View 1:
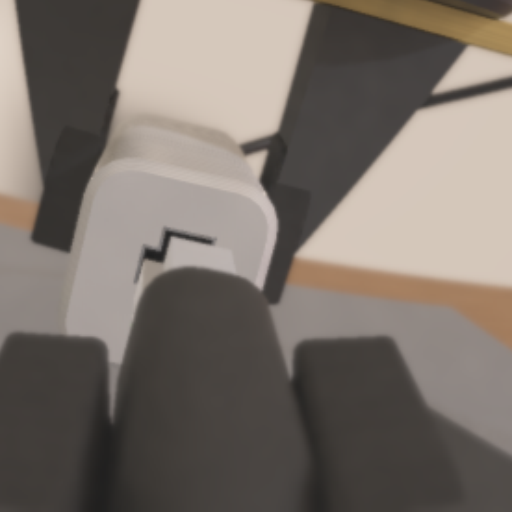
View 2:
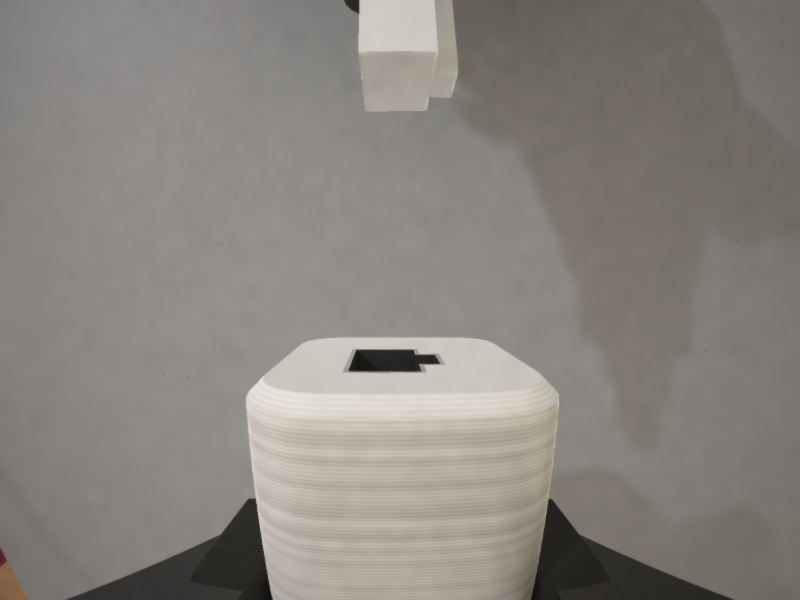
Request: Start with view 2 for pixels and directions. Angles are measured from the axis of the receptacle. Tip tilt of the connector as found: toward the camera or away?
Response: As found, the tip is tilted 4° toward the camera.

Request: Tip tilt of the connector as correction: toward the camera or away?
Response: As correction, the tip should be tilted 4° away from the camera.

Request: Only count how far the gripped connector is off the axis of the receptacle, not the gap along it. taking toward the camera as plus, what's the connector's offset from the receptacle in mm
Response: +6.8 mm

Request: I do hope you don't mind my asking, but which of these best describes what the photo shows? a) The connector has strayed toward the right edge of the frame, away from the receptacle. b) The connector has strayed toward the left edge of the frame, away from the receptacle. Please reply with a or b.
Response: a
